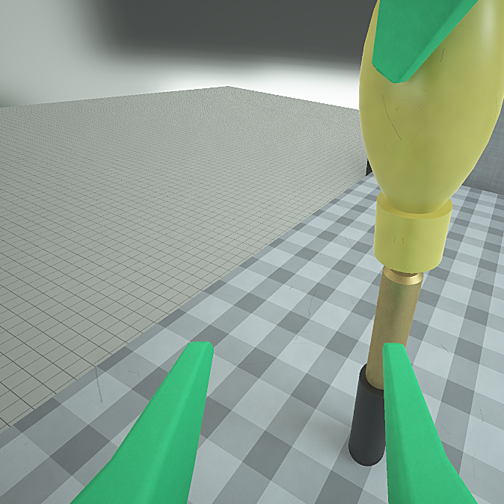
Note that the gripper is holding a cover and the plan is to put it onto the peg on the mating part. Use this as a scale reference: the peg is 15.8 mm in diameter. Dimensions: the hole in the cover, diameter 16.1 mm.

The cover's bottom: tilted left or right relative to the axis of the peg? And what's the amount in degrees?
Right, 3°

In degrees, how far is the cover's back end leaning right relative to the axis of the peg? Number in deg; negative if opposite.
-3

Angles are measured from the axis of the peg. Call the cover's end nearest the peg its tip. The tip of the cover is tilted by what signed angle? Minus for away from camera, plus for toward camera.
-2°

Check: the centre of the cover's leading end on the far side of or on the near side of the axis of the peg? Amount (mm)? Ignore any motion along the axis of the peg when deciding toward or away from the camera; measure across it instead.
0.0 mm
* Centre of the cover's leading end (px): x=407, y=252
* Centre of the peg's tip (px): x=404, y=267
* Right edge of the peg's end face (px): x=419, y=270
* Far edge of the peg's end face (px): x=405, y=259
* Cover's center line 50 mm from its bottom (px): x=426, y=107
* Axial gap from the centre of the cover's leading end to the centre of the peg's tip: 6.9 mm
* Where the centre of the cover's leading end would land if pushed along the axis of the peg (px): x=404, y=267
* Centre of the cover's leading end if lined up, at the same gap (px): x=407, y=252
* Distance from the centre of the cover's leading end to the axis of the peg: 0.0 mm
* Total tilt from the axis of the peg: 4°
